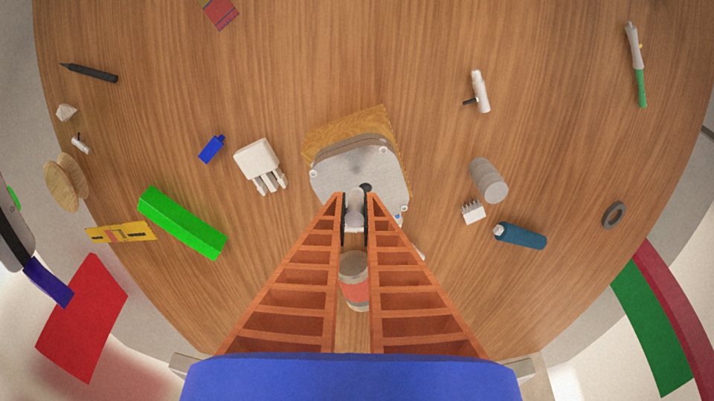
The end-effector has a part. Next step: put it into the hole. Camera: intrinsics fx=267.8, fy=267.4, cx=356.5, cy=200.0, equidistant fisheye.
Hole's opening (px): [365, 188]
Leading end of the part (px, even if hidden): [357, 191]
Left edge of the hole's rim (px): [358, 188]
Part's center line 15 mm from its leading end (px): [355, 204]
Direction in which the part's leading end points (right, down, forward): [0.05, -0.47, 0.88]
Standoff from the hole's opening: 9.4 mm
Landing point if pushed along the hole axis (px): [357, 180]
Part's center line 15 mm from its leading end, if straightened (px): [358, 210]

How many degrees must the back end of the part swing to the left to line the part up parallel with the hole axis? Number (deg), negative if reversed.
-3

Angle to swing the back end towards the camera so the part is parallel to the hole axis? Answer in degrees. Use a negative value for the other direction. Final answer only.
-13

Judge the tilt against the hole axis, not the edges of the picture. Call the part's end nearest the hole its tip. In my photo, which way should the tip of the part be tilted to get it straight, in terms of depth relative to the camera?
Toward the camera

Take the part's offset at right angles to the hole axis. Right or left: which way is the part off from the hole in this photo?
It's off to the left.

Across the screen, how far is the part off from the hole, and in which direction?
4.5 mm to the left

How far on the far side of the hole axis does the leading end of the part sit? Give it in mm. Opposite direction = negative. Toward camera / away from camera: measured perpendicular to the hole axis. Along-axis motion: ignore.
-5.9
